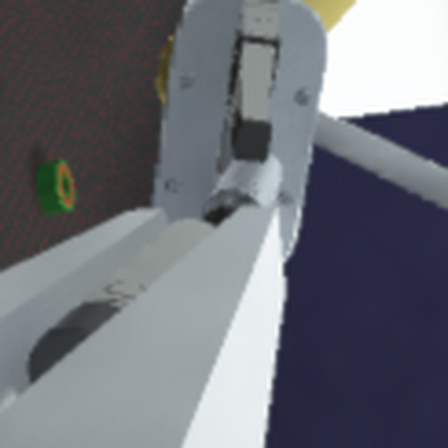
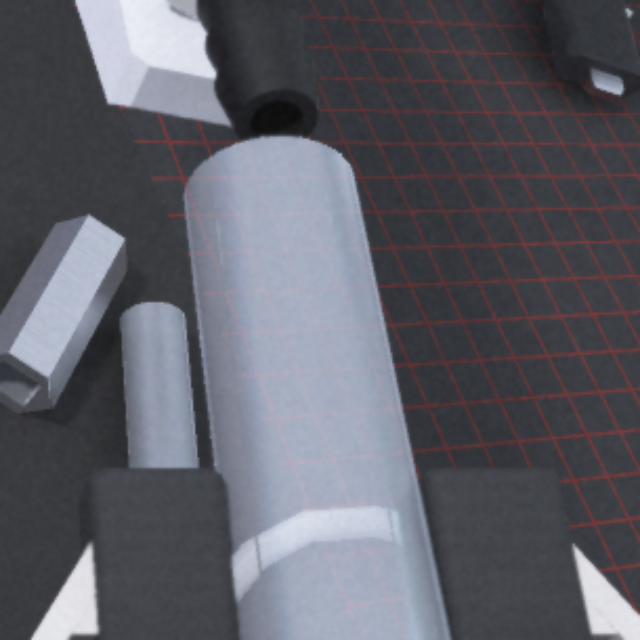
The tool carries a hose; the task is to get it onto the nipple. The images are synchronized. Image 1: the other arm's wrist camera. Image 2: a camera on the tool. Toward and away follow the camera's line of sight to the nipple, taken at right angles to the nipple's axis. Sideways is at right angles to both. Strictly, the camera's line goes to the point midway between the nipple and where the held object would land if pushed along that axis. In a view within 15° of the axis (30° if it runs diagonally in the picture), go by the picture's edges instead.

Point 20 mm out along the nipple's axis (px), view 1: [251, 198]
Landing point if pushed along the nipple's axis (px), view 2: [252, 127]
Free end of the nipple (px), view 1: [228, 222]
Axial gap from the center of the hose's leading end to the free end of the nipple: 8.1 mm
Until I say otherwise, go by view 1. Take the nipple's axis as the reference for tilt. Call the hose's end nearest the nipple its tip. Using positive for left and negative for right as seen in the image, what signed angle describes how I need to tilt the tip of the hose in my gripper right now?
8°
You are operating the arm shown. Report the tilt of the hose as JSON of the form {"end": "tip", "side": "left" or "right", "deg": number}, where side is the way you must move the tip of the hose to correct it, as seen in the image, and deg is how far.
{"end": "tip", "side": "left", "deg": 8}
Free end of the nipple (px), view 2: [276, 120]
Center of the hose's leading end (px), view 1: [233, 220]
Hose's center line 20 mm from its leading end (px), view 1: [243, 197]
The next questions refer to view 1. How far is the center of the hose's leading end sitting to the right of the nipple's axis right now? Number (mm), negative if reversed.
-1.2
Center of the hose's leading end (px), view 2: [267, 188]
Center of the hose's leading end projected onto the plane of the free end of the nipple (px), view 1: [223, 230]
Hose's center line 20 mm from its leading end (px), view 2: [299, 384]
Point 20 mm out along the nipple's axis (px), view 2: [320, 281]
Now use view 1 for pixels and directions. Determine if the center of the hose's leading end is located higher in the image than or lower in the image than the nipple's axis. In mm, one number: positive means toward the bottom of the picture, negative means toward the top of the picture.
+1.8
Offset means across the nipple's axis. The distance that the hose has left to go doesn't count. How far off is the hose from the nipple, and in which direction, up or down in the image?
1.8 mm down
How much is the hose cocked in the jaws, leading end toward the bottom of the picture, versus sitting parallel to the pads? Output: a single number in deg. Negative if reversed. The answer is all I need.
-1
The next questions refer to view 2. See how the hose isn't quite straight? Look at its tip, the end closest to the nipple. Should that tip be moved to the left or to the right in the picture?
Left
